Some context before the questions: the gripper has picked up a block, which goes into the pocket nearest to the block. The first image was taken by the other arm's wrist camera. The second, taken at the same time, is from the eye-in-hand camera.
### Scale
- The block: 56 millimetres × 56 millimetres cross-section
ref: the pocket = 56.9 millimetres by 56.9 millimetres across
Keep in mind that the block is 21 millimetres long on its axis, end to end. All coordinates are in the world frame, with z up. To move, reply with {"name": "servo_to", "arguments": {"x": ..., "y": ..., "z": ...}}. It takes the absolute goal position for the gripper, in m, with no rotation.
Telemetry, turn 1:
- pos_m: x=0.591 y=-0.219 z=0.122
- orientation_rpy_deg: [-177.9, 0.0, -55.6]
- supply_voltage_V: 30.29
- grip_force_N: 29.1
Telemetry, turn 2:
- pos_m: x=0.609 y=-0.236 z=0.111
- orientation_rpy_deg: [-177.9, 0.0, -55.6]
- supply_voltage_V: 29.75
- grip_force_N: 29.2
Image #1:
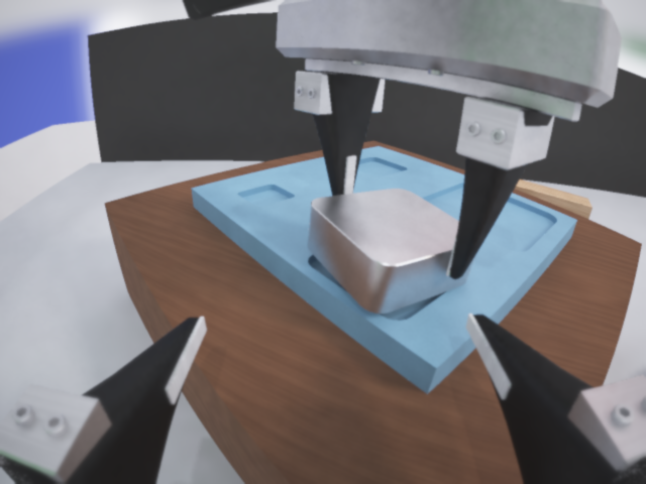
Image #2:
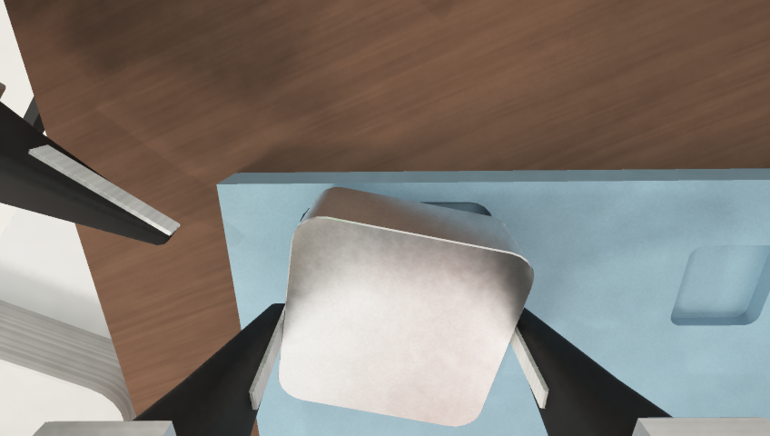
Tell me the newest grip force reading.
29.2 N

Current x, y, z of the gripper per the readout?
x=0.609 y=-0.236 z=0.111

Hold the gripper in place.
{"name": "servo_to", "arguments": {"x": 0.609, "y": -0.236, "z": 0.111}}

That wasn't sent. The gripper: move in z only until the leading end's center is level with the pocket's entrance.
{"name": "servo_to", "arguments": {"x": 0.609, "y": -0.236, "z": 0.108}}
